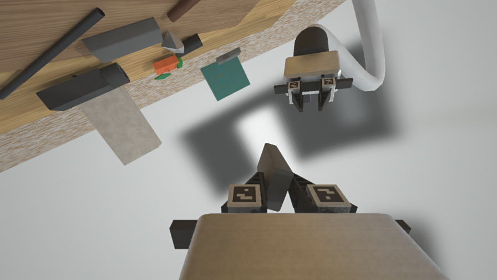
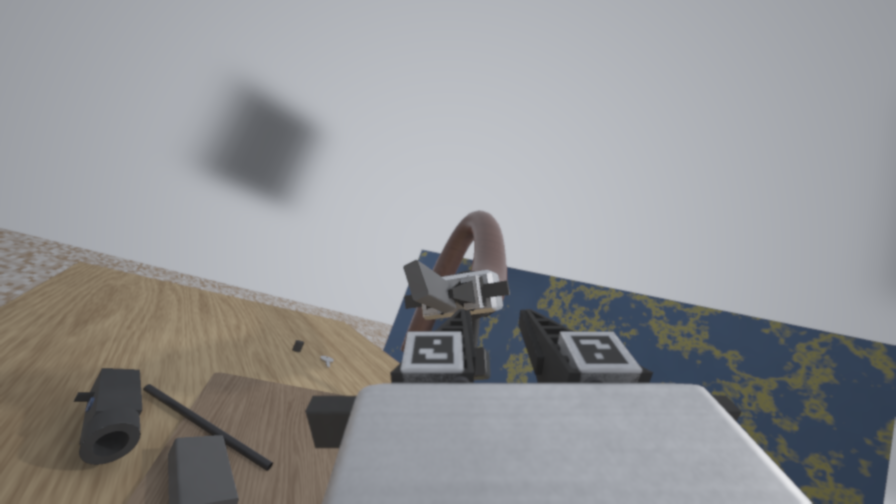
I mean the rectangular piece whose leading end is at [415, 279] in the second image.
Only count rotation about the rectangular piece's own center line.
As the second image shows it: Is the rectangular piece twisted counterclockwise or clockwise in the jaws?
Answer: counterclockwise
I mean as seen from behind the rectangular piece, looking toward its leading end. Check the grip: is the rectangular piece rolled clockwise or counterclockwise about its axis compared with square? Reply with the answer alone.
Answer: clockwise
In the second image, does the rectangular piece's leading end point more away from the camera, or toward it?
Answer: toward
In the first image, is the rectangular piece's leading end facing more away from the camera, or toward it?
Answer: away
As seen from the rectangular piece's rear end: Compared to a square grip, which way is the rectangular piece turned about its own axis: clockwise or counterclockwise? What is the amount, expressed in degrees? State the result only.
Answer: clockwise, 17°
